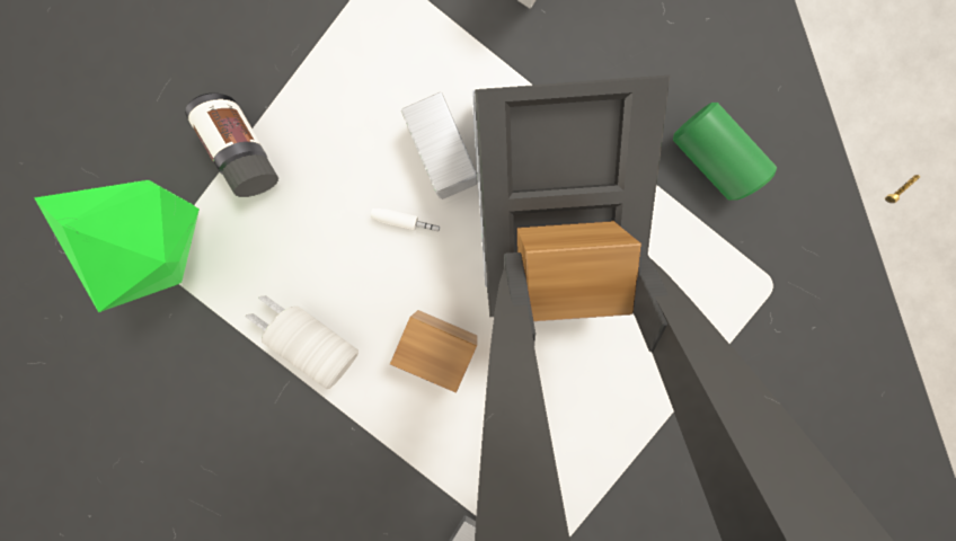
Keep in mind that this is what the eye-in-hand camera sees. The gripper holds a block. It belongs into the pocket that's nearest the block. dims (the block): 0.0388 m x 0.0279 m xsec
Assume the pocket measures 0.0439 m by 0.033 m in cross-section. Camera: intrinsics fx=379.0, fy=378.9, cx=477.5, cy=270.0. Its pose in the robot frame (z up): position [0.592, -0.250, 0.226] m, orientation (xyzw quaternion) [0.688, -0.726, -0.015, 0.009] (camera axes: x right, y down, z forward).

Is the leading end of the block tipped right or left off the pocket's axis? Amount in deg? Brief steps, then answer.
Leading end at (564, 256)
20 mm back along its center line: (576, 276)
If it were straight, that would be at (576, 276)
The difference has a component of 0.1 px left
At about 2.7 px/mm, that's 0.1 / 2.7 = 0.0 mm
Its back end leans asin(0.0 / 20) = 0° that way
=> 0°

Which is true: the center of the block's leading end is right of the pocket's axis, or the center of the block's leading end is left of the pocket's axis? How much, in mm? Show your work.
Leading end at (564, 256), pocket at (564, 248)
Gap along the axis ≈ 9.3 mm
Pushed straight in, it lands at (559, 248)
Its miss has a component of 5.1 px left
Scale that way ≈ 2.27 px/mm
Offset = 5.1 / 2.27 = 2.2 mm
=> Left, 2.2 mm

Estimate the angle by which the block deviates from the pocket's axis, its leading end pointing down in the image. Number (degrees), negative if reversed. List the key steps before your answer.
Leading end at (564, 256)
20 mm back along its center line: (576, 276)
If it were straight, that would be at (576, 276)
The difference has a component of 0.1 px up in the image
At about 2.48 px/mm, that's 0.1 / 2.48 = 0.0 mm
Its back end leans asin(0.0 / 20) = 0° that way
=> 0

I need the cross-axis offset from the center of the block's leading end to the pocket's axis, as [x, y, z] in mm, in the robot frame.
[0.0, -2.2, 0.0]

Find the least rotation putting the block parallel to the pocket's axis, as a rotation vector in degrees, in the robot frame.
[0, 0, 0]

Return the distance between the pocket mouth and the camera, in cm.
17.1 cm

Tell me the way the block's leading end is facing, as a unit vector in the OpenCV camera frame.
[-0.02, -0.40, 0.92]
